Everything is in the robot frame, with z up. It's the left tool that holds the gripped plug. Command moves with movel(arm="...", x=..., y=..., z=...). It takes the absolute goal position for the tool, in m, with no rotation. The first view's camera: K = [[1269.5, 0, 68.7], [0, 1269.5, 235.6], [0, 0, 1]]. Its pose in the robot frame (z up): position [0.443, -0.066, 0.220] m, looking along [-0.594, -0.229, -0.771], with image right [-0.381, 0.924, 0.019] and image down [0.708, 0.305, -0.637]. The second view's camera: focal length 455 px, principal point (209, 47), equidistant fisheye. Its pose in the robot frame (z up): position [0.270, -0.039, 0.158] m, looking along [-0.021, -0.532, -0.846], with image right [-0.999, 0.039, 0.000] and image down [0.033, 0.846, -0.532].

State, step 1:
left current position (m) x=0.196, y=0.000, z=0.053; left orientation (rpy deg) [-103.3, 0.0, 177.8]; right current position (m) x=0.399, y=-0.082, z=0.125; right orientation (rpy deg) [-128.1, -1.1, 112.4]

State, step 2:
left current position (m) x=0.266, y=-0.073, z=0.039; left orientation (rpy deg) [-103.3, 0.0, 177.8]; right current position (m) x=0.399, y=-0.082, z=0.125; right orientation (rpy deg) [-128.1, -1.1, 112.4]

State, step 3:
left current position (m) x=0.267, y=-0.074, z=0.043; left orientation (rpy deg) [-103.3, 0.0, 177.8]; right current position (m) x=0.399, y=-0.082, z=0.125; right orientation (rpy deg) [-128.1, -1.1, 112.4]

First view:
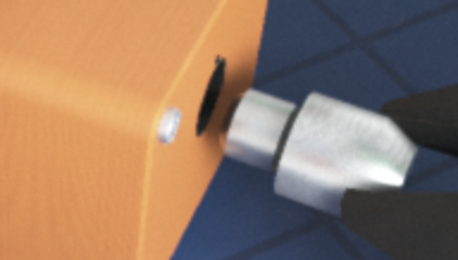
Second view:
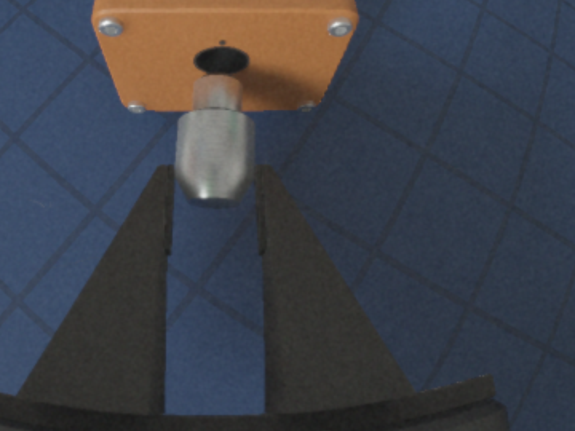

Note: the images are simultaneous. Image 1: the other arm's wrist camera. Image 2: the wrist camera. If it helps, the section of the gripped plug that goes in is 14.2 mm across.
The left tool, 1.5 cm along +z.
movel(arm="left", x=0.267, y=-0.074, z=0.058)
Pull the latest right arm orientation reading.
[-128.1, -1.1, 112.4]
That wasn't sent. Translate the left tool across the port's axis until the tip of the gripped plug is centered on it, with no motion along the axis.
movel(arm="left", x=0.266, y=-0.074, z=0.046)
